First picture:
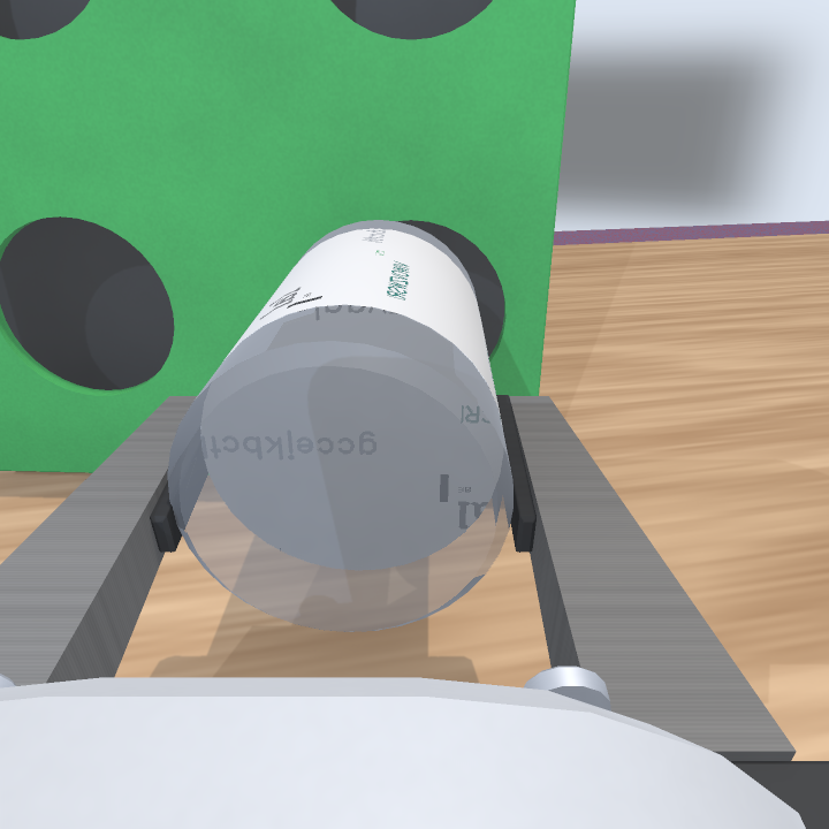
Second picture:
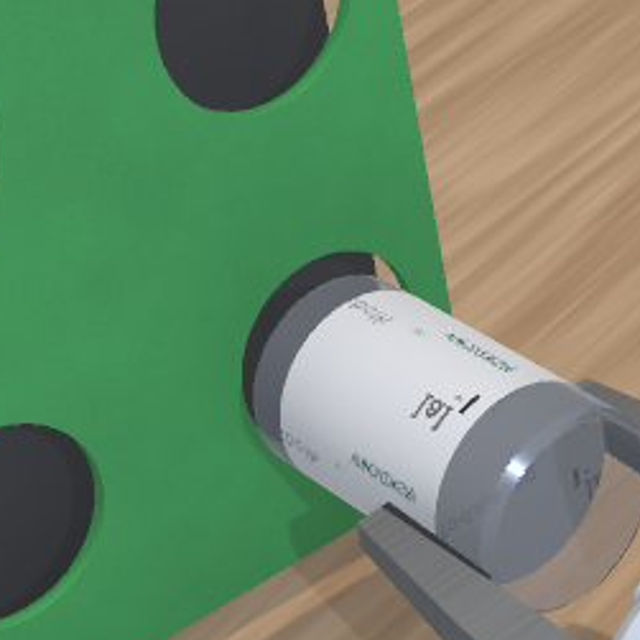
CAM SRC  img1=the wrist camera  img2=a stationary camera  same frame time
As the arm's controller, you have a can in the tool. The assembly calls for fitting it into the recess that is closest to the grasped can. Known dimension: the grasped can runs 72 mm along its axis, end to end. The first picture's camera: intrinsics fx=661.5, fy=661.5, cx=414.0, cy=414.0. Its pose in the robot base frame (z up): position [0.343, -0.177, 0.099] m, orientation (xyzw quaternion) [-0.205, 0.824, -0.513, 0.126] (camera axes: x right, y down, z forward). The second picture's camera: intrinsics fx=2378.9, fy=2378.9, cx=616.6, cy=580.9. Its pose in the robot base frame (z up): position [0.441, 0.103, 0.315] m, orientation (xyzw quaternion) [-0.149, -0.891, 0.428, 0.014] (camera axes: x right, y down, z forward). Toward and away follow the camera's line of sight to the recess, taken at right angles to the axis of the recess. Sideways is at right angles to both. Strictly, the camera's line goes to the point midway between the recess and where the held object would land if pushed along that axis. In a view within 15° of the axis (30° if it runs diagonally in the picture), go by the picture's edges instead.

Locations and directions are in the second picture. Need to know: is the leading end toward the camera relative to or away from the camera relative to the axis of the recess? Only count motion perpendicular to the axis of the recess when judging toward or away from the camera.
toward
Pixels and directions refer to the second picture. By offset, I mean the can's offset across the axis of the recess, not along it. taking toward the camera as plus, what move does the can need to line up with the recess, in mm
-6 mm
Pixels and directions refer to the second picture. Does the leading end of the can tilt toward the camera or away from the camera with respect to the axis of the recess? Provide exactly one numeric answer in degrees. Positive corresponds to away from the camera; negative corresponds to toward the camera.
-1
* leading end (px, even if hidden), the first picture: (381, 316)
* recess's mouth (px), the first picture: (411, 316)
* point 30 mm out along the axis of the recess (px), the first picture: (404, 366)
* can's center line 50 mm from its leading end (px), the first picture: (357, 424)
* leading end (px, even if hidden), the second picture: (332, 369)
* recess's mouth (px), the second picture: (330, 351)
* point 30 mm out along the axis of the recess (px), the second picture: (421, 407)
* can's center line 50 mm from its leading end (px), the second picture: (495, 468)
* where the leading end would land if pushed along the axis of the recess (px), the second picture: (304, 351)
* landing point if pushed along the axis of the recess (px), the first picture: (385, 303)
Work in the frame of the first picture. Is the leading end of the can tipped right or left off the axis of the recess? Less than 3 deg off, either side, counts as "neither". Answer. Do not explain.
neither
